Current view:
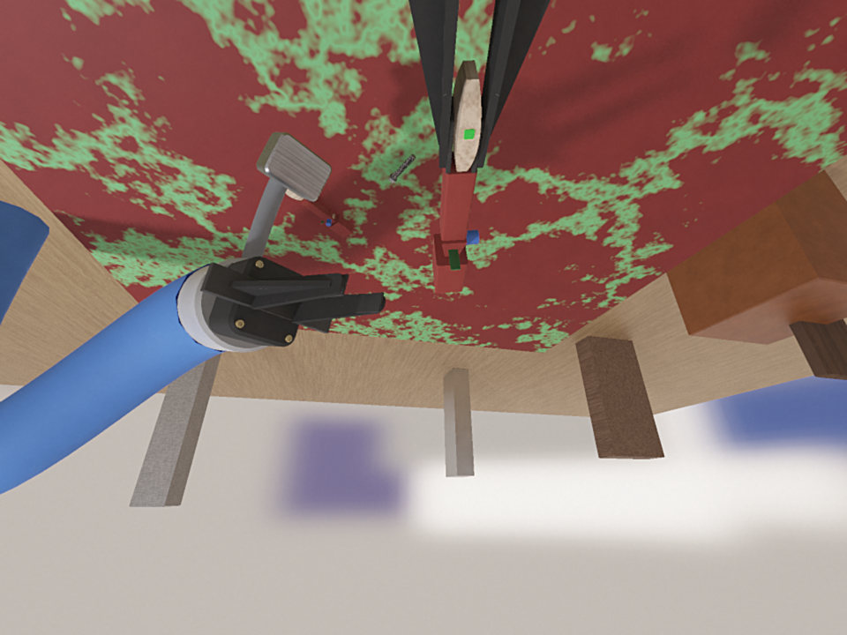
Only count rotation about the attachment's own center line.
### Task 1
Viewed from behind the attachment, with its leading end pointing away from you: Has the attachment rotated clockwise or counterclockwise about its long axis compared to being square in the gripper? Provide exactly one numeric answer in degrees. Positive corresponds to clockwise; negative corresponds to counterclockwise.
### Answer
-4
